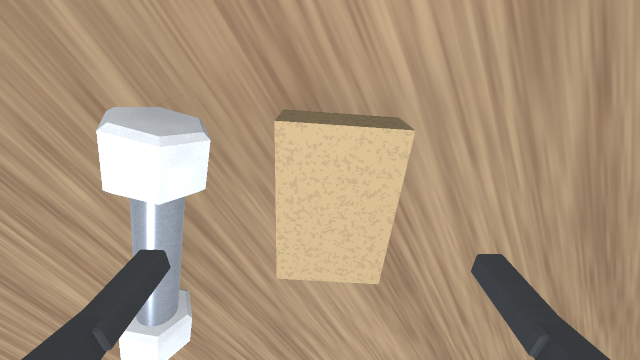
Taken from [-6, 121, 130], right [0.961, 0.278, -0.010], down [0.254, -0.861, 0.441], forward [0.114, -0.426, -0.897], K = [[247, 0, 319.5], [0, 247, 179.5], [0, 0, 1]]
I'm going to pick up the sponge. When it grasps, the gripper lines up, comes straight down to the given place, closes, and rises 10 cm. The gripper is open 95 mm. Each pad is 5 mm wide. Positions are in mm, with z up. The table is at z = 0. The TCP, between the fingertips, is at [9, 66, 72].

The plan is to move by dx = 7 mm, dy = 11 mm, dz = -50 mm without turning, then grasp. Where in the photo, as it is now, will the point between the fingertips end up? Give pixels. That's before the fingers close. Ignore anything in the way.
[342, 170]

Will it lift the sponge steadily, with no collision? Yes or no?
Yes

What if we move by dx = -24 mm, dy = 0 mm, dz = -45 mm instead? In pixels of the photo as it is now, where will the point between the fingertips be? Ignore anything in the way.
[270, 178]

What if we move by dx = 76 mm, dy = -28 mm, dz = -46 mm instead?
[437, 265]
